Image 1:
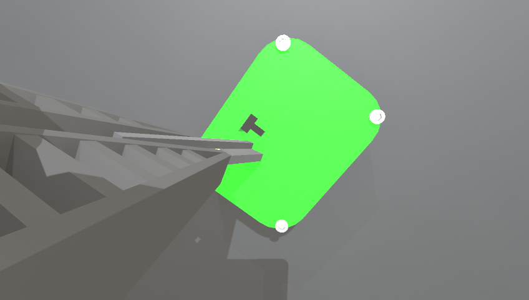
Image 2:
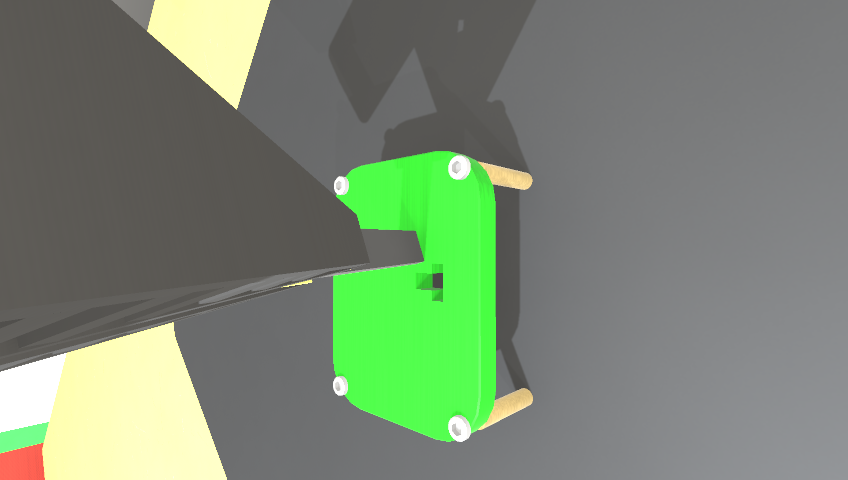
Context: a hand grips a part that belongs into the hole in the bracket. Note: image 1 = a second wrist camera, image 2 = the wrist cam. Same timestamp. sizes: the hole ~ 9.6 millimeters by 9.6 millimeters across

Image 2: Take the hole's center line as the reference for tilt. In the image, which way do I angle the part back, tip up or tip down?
Tip down
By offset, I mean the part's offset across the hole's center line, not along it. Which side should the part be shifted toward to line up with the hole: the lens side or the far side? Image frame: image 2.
the lens side
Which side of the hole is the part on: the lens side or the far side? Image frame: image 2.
the far side
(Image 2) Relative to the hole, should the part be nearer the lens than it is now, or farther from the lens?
Nearer
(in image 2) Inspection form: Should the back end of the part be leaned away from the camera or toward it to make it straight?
The back end should be leaned 22° away from the camera.
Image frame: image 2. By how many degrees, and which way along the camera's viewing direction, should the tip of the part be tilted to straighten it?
22° toward the camera
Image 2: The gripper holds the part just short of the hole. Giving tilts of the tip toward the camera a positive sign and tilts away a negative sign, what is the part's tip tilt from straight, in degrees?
-22°
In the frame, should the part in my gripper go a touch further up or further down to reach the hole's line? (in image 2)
down
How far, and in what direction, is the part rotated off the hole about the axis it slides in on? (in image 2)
17 degrees counterclockwise
